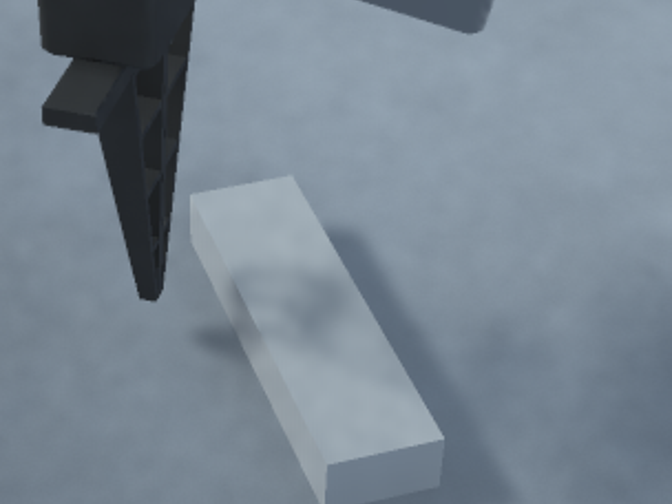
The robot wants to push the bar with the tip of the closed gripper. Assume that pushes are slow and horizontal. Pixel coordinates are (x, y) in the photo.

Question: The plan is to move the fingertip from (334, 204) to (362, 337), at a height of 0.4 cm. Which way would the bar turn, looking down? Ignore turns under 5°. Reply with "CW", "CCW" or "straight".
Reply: straight
